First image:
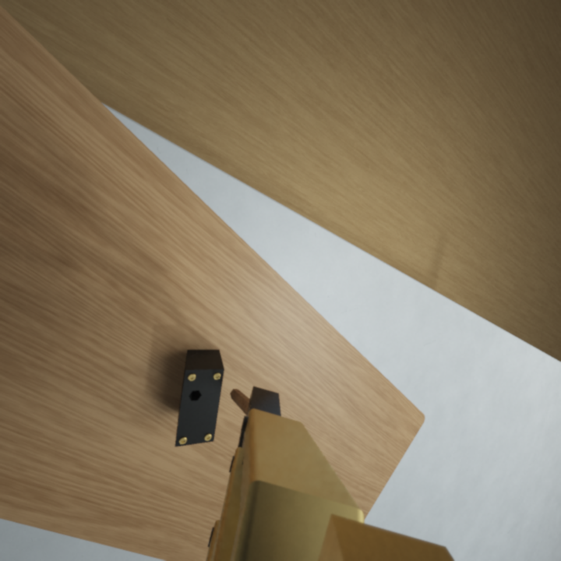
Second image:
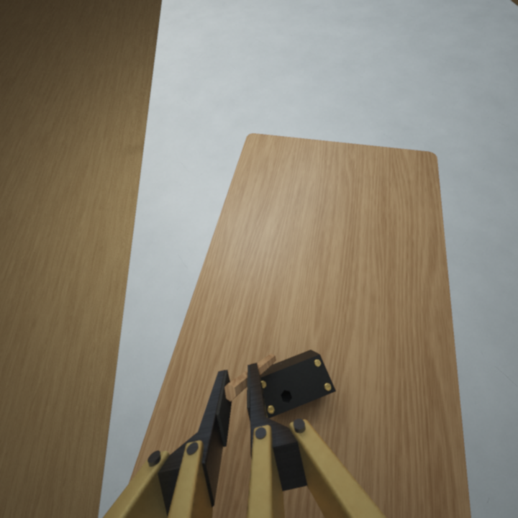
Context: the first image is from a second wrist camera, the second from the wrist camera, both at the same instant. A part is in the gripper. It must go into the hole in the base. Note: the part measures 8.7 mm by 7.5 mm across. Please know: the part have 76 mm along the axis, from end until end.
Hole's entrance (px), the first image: x=195, y=395
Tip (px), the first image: x=234, y=393
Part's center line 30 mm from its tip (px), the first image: x=244, y=403
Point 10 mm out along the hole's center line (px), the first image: x=195, y=404
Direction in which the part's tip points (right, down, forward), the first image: [-0.40, 0.26, 0.88]
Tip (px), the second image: x=271, y=358
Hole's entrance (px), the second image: x=286, y=396
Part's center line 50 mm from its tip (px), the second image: x=249, y=376
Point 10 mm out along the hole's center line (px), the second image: x=287, y=400
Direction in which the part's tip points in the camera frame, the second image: [0.42, 0.22, 0.88]
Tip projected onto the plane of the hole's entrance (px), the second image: x=271, y=358
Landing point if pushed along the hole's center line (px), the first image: x=234, y=391

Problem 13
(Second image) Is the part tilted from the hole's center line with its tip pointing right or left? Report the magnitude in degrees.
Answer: Right, 20°

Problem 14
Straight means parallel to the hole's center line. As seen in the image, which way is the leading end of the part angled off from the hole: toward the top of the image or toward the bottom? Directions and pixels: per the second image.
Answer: top

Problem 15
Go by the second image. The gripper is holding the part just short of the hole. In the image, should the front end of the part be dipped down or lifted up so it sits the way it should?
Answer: down

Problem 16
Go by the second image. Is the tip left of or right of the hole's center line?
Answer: Left

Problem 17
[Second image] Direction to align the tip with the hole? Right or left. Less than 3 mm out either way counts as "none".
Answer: Right

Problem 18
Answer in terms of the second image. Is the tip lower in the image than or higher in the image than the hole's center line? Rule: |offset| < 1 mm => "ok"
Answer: Higher

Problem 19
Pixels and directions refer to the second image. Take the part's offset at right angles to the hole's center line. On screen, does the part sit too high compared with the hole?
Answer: Yes

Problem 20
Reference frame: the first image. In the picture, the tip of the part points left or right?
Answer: left

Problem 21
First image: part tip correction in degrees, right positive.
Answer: 7
